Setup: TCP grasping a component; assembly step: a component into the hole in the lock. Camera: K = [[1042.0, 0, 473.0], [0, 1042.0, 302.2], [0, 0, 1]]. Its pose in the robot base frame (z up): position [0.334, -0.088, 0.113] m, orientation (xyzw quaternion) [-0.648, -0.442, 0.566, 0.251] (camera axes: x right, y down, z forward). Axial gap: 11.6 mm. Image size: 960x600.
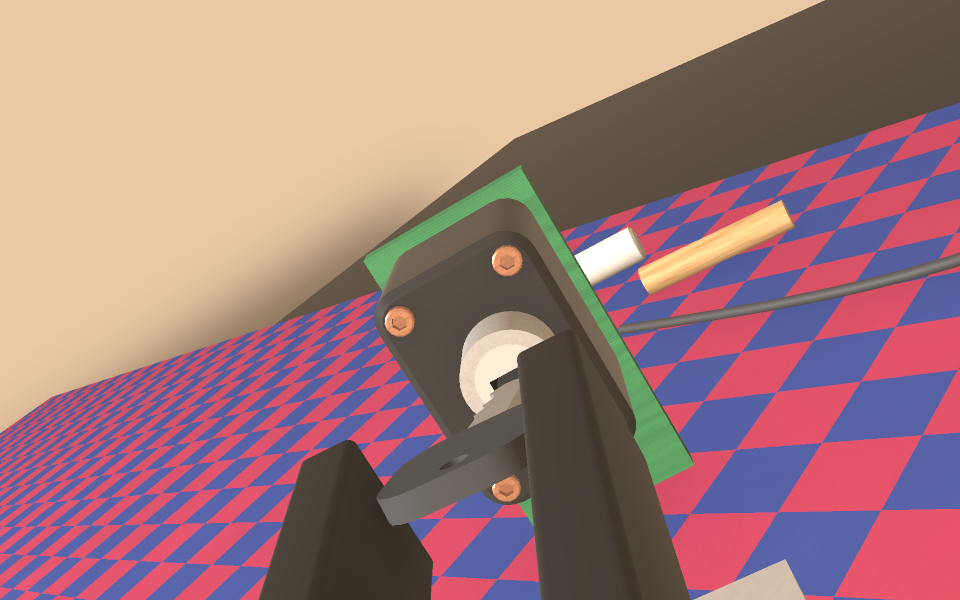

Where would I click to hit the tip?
(511, 389)

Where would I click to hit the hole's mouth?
(511, 379)

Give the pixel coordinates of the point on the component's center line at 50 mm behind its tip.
(456, 481)

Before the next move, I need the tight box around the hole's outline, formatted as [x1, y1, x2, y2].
[489, 362, 533, 395]

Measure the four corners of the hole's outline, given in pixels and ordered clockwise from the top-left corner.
(489, 382), (525, 362), (533, 375), (497, 395)

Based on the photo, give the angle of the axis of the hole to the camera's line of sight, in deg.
21 deg

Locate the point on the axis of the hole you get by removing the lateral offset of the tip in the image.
(511, 403)

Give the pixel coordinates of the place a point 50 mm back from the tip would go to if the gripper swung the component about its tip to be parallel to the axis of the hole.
(512, 538)

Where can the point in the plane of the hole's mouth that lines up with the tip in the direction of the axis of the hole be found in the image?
(511, 365)

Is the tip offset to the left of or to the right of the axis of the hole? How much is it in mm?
0.0 mm

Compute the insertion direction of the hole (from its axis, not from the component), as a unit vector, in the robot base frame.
[-1.00, 0.00, 0.00]

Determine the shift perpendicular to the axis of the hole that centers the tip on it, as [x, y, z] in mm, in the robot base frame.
[0.0, -1.3, -2.2]

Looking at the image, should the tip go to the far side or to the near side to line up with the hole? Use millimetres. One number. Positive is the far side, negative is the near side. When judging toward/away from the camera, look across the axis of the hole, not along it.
2.6

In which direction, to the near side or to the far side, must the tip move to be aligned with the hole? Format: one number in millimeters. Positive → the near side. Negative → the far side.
-2.6

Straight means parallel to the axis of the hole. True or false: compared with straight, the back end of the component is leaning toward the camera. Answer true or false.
true

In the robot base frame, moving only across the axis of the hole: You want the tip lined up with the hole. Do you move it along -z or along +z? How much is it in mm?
-z, 2.2 mm

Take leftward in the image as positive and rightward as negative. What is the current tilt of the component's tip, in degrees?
-8°

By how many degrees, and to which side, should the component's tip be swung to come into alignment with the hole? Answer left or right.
8 degrees, left

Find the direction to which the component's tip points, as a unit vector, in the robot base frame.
[-0.98, 0.04, -0.19]
